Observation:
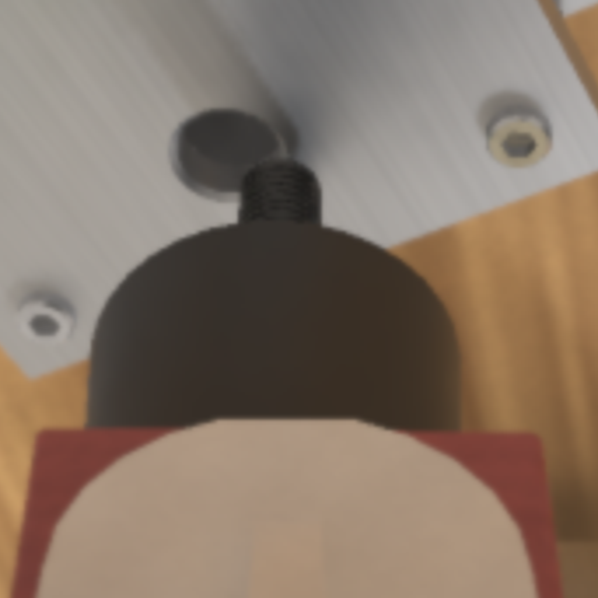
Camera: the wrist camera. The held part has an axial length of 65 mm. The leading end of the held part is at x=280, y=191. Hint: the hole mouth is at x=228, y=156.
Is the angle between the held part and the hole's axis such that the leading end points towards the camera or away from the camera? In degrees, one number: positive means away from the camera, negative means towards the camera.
5.4
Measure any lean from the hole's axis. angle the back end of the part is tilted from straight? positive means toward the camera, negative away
+5.4°
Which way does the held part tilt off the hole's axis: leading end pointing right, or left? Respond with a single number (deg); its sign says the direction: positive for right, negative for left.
-2.9
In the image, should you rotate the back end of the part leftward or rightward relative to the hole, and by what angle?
Leftward, 2.9°
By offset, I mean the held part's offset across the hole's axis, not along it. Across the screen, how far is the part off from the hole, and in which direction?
4.0 mm to the right
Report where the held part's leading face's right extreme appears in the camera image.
x=321, y=195
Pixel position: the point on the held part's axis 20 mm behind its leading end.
x=275, y=373
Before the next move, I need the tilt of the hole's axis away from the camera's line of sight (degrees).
39.4 degrees
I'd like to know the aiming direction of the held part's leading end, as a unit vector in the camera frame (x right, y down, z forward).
[0.01, -0.69, 0.72]
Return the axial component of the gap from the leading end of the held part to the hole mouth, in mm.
2.4 mm
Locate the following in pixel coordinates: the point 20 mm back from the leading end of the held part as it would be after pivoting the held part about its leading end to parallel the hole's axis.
x=256, y=392
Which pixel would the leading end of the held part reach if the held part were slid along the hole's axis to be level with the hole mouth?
x=283, y=169
